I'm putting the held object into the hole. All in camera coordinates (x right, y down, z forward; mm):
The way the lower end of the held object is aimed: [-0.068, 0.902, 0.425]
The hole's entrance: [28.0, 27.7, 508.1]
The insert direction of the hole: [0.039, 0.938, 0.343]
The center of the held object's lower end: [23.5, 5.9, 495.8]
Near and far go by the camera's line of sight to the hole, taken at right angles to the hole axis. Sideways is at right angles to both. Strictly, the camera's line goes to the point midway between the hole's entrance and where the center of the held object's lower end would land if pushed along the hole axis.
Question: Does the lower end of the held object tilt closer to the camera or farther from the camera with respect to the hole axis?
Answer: Farther

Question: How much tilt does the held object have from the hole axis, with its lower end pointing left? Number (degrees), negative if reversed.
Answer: +6

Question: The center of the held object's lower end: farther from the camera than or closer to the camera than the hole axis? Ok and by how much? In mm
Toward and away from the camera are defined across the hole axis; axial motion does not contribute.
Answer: 4 mm closer

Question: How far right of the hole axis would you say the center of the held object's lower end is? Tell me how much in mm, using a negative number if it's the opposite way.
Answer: -3
